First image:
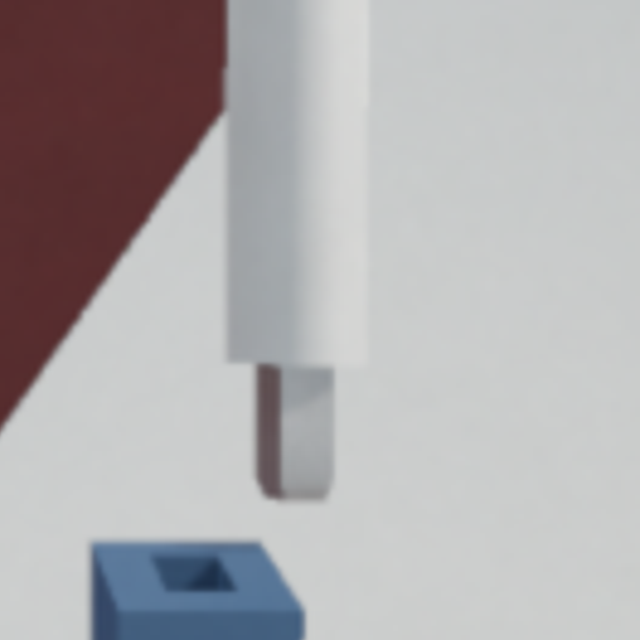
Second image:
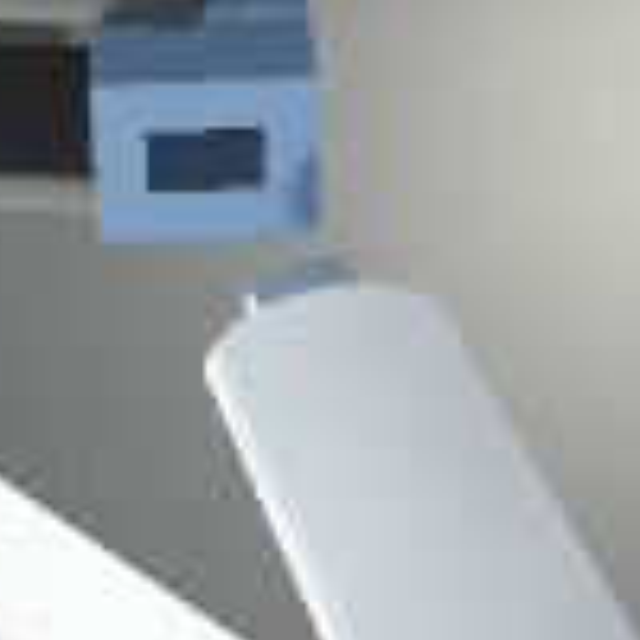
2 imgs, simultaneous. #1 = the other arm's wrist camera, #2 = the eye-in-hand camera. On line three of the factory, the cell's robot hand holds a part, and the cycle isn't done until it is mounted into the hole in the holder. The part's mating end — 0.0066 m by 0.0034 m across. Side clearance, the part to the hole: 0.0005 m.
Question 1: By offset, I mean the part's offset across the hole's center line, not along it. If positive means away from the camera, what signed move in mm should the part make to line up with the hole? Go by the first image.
-6 mm
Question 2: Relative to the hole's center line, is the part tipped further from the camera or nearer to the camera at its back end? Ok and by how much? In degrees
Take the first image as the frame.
further, 11°
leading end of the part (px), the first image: [293, 499]
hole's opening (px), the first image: [193, 573]
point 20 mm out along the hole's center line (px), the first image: [202, 252]
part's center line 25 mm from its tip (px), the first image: [295, 105]
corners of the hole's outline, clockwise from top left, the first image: [149, 556], [217, 556], [238, 592], [166, 592]
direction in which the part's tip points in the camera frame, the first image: [-0.01, 1.00, -0.03]
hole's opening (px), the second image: [206, 160]
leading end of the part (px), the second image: [292, 280]
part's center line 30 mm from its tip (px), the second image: [422, 533]
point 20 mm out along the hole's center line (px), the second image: [211, 312]
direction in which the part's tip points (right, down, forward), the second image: [-0.20, -0.44, 0.88]
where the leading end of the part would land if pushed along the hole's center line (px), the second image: [290, 256]
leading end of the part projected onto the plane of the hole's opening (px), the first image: [291, 549]
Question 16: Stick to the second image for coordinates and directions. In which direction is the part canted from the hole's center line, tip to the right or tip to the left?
left
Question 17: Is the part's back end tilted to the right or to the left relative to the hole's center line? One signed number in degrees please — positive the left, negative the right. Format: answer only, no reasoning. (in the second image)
-12
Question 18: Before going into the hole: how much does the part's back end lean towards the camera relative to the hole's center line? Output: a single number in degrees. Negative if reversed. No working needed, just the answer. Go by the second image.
-1
